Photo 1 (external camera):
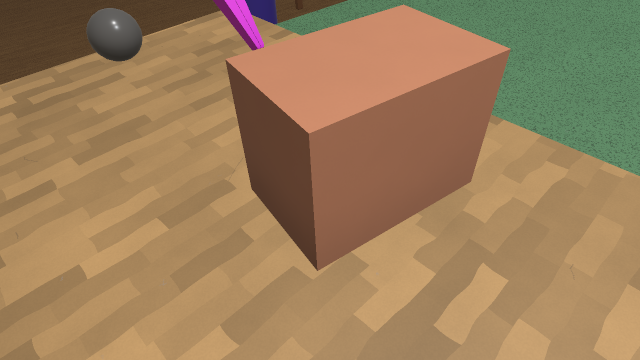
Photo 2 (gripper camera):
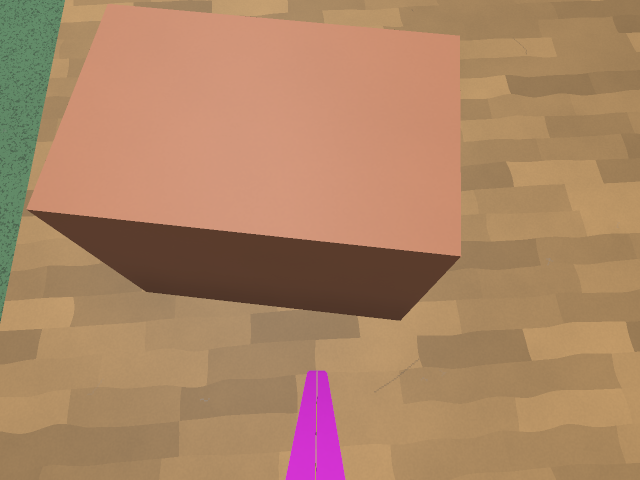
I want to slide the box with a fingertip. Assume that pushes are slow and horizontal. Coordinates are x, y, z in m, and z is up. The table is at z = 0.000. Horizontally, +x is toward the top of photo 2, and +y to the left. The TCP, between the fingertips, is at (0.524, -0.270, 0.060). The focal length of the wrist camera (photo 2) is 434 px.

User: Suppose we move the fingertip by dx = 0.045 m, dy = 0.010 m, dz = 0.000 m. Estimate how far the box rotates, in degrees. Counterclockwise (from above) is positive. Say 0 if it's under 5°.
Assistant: 0

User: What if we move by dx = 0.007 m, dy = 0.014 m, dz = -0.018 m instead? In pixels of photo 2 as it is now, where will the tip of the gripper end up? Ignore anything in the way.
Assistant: (266, 355)

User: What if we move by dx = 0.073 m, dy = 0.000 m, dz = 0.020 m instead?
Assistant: (317, 63)

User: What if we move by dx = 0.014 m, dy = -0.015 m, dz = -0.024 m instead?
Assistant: (367, 332)

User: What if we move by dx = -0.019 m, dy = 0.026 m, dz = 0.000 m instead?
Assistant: (196, 472)

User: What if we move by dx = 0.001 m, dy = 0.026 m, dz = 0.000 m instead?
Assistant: (206, 374)

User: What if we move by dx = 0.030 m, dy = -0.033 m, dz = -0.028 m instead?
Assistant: (422, 284)

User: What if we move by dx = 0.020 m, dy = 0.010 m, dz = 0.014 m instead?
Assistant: (270, 276)
